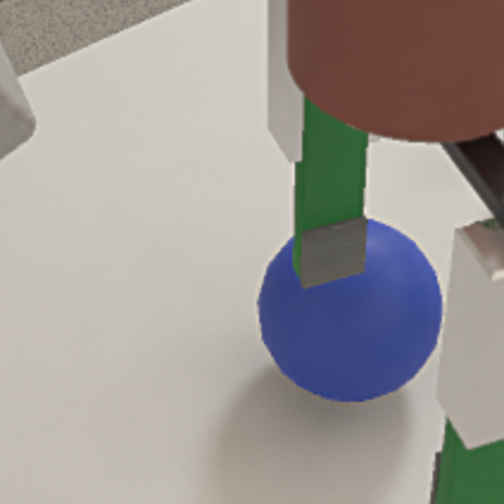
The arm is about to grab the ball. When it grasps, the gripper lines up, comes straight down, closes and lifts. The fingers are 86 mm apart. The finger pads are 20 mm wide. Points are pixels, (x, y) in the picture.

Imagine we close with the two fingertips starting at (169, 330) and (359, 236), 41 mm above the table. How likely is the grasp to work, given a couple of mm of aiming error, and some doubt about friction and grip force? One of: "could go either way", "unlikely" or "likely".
unlikely
